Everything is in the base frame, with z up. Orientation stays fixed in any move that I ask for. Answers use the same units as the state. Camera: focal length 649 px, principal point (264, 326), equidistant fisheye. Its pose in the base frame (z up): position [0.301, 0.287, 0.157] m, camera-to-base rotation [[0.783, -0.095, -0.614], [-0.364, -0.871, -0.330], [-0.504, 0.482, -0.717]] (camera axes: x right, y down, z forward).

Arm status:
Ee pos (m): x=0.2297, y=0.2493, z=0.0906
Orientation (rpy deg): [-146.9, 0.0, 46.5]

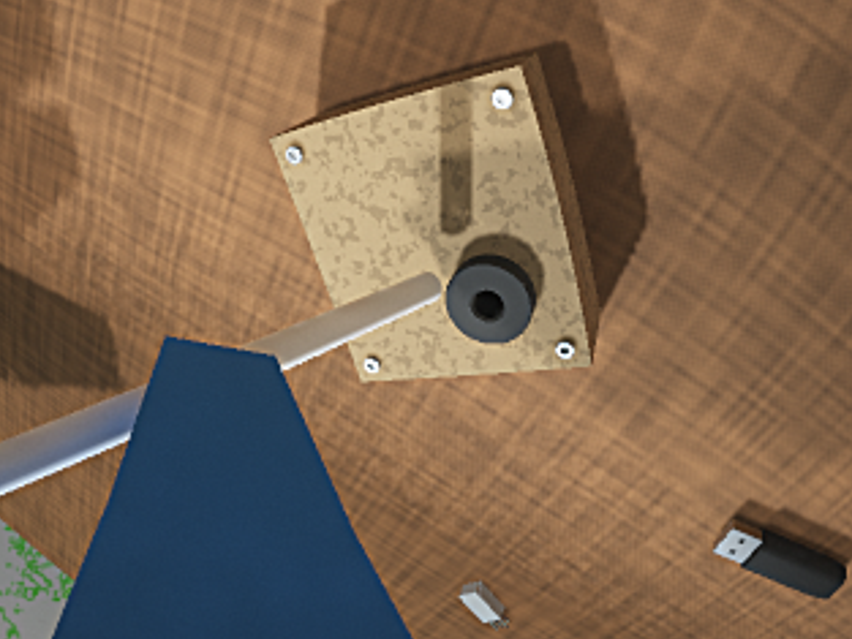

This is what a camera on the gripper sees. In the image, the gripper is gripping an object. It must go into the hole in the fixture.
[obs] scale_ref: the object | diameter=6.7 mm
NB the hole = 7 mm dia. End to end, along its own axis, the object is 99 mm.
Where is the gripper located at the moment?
x=0.2297, y=0.2493, z=0.0906
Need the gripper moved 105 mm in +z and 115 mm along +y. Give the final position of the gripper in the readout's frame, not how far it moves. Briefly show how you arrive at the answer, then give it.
Now at x=0.2297, y=0.2493, z=0.0906
Move by x=0.0000, y=0.1150, z=0.1050
x: 0.2297 + 0.0000 = 0.2297
y: 0.2493 + 0.1150 = 0.3643
z: 0.0906 + 0.1050 = 0.1956
=> x=0.2297, y=0.3643, z=0.1956
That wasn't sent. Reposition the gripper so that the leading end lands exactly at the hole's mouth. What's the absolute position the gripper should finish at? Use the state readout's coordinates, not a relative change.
x=0.2401, y=0.2408, z=0.0859
